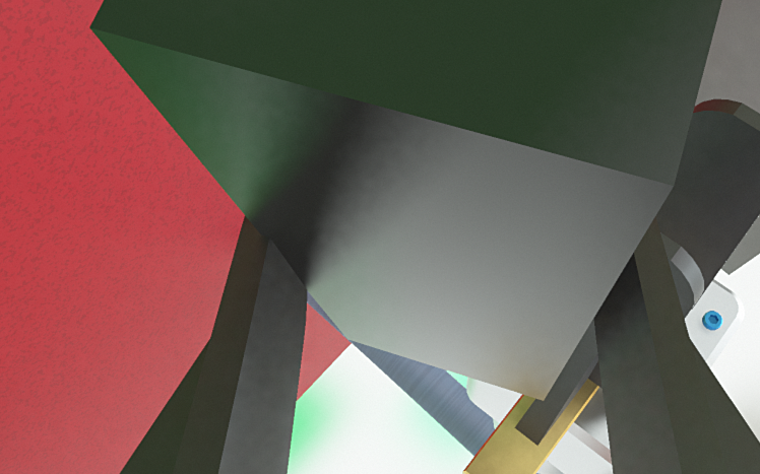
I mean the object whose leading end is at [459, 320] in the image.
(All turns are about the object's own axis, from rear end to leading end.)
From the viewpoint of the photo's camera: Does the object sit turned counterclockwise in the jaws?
no
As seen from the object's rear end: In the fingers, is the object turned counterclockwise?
no
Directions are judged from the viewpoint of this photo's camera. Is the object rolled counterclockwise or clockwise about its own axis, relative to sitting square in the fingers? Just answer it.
clockwise
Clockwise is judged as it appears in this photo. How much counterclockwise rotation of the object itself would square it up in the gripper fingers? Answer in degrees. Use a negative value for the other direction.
+17.9
